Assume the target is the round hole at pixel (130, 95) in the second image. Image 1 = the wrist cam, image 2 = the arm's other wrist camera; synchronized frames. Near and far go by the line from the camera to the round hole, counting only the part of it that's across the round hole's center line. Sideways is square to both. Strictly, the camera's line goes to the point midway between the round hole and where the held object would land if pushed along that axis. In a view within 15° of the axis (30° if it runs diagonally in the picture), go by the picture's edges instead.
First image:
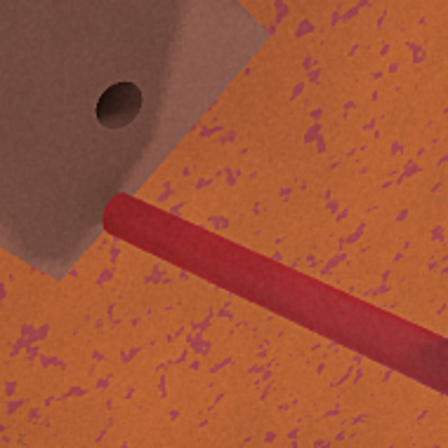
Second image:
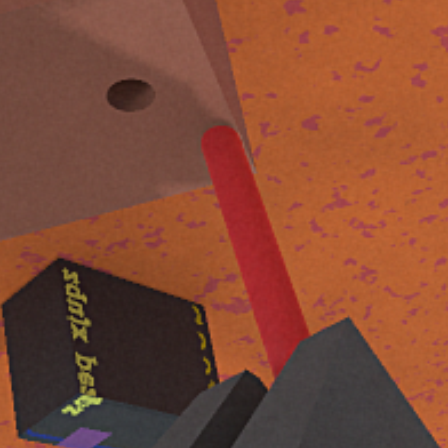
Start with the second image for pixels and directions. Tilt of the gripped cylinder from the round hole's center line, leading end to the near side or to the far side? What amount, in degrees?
Far side, 17.5 degrees
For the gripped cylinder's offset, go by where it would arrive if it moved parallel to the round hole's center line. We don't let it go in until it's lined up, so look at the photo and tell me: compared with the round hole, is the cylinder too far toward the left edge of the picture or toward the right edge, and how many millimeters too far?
Toward the right edge, 8.8 mm
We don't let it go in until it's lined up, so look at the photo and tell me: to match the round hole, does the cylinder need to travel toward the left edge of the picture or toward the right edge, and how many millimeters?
Toward the left edge, 8.8 mm
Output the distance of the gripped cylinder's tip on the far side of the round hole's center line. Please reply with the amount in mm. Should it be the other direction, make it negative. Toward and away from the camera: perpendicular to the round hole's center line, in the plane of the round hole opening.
7.4
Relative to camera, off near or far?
Far
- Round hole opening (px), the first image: [119, 105]
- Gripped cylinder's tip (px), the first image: [118, 214]
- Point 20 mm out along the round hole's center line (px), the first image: [223, 209]
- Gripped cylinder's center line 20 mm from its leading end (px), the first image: [261, 280]
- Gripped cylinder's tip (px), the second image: [220, 143]
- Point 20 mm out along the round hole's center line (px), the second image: [158, 241]
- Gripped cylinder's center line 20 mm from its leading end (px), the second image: [254, 244]
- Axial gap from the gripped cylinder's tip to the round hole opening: 2.3 mm
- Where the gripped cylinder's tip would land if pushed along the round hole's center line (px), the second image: [217, 127]
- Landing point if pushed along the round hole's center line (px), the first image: [108, 202]
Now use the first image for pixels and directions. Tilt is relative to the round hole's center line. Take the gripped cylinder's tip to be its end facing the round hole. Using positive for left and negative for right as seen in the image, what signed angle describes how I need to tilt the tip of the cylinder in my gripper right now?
-17.3°
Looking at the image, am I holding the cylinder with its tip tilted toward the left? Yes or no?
Yes
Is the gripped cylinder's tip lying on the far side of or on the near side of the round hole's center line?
Far side
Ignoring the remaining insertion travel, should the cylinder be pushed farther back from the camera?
No.
